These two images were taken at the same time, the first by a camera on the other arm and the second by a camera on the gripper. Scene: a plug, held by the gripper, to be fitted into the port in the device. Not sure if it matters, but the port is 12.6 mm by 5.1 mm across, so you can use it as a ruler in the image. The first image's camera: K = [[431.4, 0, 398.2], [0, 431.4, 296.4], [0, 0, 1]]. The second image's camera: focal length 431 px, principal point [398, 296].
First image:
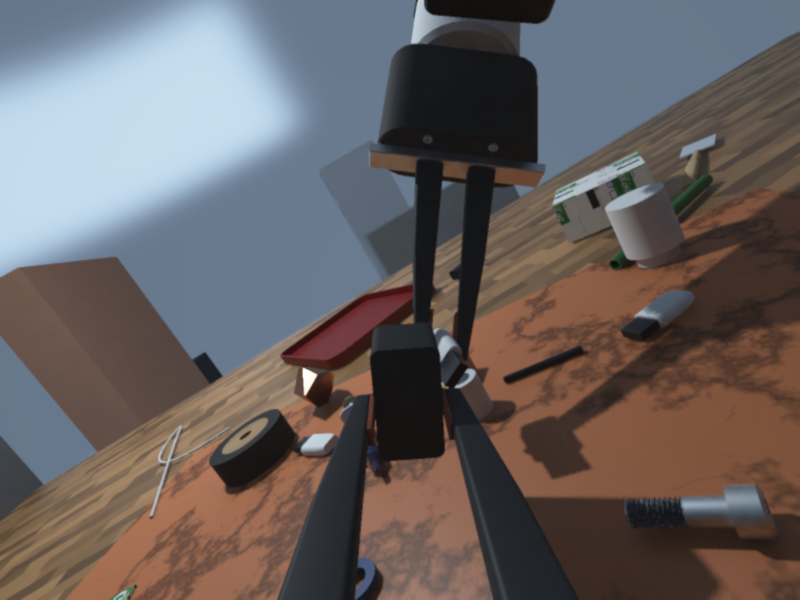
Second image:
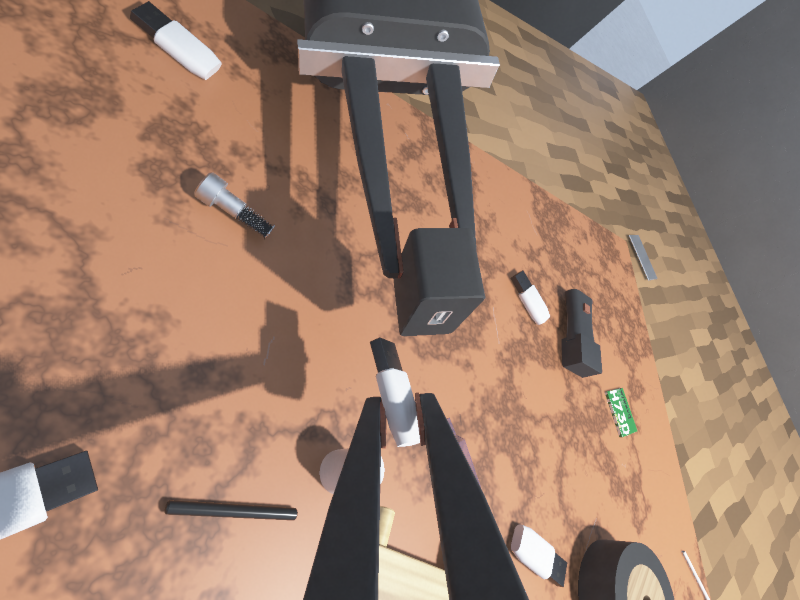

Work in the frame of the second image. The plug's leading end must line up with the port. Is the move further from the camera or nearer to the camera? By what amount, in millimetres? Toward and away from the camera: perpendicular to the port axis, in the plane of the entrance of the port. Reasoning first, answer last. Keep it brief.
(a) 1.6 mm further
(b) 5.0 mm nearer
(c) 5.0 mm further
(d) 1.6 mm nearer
The second image: tip at [382, 342], port at [439, 318]
The first image: tip at [456, 376], port at [405, 370]
Let g be the gap along the axis, d the offset away from the second image's camera, and s the offset to the right in the second image
s ≈ -21.6 mm
In the second image it looks 5.6 mm out along the axis: 0.95 g + 0.31 d + 0.02 s = 5.6
In the first image it looks -3.8 mm out along the axis: 0.41 g - 0.88 d + 0.22 s = -3.8
Solving: g = 5.8 mm, d = 1.6 mm
Final answer: d
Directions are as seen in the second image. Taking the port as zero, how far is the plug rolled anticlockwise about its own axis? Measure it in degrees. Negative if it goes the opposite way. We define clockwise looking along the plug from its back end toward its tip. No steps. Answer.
36
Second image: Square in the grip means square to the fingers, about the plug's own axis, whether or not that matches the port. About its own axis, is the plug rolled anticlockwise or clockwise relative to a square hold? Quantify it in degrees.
anticlockwise, 25°
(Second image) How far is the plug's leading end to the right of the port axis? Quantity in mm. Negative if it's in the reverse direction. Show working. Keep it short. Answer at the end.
Tip at [382, 342], port at [439, 318]
Gap along the axis ≈ 5.9 mm
Pushed straight in, it lands at [380, 326]
Its miss has a component of 59.4 px to the left
Scale that way ≈ 2.75 px/mm
Offset = 59.4 / 2.75 = 21.6 mm
Final answer: -21.6
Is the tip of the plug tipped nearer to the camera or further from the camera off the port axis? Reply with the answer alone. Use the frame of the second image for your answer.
further
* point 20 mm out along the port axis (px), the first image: [404, 351]
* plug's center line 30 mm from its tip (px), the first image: [437, 345]
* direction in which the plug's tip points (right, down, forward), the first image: [0.18, 0.32, -0.93]
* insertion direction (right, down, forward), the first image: [0.02, 0.25, -0.97]
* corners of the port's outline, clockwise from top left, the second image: [437, 312], [451, 311], [441, 323], [428, 324]
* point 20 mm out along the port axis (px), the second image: [447, 372]
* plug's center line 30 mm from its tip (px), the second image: [405, 424]
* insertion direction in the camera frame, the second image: [-0.11, -0.93, 0.36]
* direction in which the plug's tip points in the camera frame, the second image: [-0.27, -0.87, 0.40]
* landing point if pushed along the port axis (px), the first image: [459, 382]
